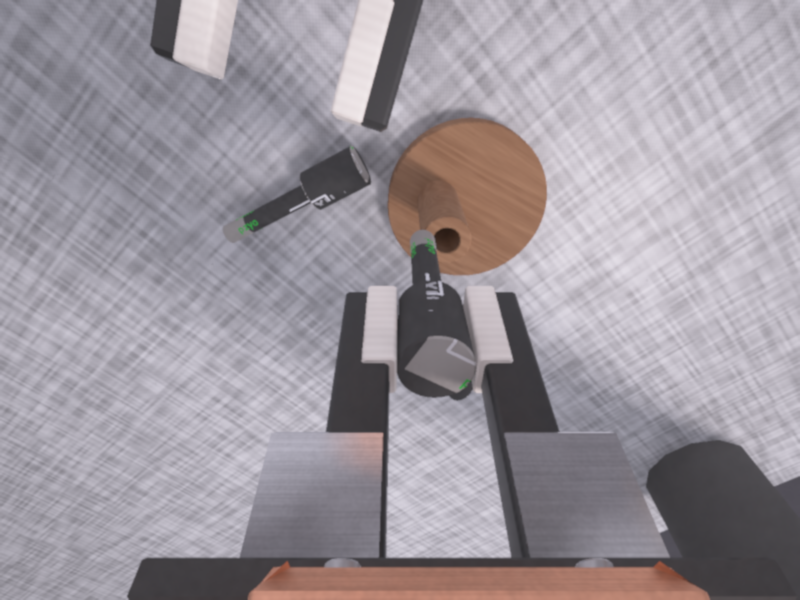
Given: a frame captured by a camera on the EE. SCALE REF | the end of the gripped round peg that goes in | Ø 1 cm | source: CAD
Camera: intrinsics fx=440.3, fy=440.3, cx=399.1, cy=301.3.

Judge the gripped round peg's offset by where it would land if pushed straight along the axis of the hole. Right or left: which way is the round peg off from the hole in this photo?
It's off to the left.
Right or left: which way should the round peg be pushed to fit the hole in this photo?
It should be pushed to the right.
